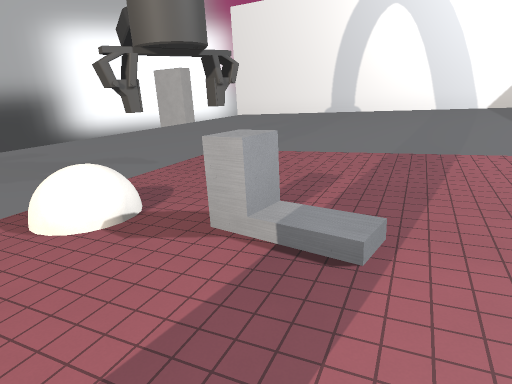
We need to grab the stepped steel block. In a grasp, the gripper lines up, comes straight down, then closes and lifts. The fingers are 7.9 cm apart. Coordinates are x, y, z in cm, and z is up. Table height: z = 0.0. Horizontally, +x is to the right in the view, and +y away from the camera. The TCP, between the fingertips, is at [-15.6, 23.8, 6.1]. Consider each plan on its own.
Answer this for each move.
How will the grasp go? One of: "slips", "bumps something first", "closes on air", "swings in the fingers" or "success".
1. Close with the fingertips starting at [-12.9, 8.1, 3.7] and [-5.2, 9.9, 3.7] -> slips
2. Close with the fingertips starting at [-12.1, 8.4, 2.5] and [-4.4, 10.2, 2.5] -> slips
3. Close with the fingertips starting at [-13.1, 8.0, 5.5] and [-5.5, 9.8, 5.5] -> closes on air
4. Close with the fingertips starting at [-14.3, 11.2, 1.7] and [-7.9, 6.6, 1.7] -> bumps something first
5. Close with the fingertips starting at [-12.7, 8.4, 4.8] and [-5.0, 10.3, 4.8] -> slips
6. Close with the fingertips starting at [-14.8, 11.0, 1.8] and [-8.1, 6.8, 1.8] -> bumps something first
